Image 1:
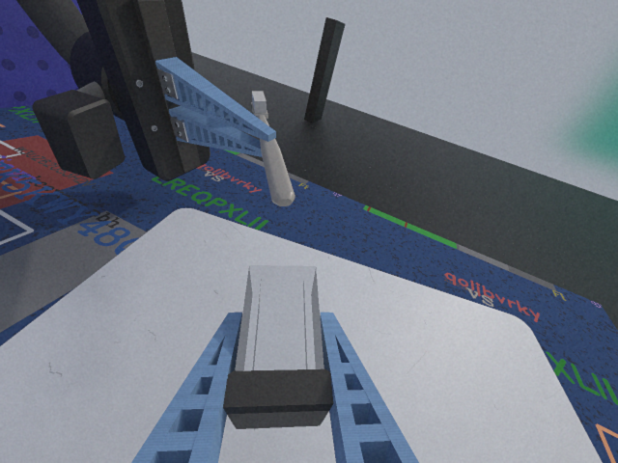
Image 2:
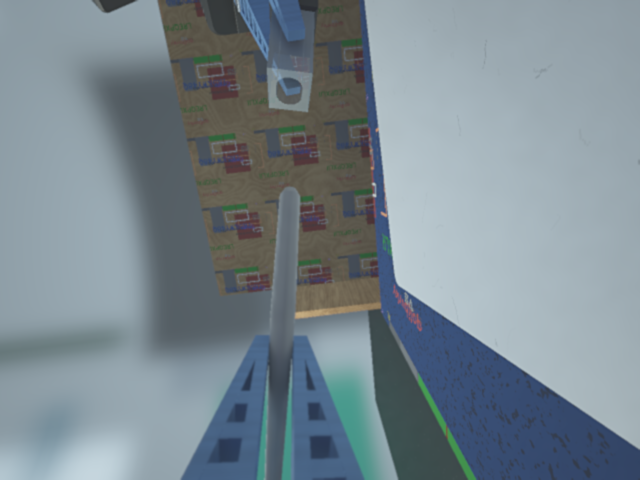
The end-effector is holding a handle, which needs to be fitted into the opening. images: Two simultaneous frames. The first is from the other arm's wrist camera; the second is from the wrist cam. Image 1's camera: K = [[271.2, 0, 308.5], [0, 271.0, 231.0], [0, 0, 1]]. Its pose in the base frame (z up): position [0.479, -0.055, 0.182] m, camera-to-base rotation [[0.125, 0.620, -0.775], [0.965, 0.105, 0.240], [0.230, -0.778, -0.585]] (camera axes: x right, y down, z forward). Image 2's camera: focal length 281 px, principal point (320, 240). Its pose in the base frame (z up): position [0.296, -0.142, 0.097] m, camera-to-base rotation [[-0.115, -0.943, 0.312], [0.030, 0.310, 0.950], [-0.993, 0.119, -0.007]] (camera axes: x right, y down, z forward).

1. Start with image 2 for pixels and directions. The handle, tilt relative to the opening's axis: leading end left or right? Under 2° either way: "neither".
neither
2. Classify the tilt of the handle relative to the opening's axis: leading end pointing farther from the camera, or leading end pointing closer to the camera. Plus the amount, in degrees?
Farther, 11°
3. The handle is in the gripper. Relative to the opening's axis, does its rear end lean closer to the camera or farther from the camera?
Closer
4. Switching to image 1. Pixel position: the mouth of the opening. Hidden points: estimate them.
(282, 281)
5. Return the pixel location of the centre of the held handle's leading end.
(284, 202)
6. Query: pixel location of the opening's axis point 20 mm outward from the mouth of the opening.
(283, 243)
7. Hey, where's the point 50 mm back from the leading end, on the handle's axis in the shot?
(271, 154)
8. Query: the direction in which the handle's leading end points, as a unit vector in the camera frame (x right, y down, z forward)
[0.23, 0.71, -0.66]
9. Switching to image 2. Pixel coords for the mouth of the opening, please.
(289, 91)
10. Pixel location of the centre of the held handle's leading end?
(290, 192)
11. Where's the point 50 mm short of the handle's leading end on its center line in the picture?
(283, 308)
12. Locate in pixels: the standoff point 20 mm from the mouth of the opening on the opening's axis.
(287, 127)
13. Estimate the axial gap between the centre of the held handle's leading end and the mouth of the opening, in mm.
51.9 mm
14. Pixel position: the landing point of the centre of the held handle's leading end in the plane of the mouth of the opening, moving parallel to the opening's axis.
(295, 92)
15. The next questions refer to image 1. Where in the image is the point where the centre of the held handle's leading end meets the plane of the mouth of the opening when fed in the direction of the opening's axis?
(282, 285)
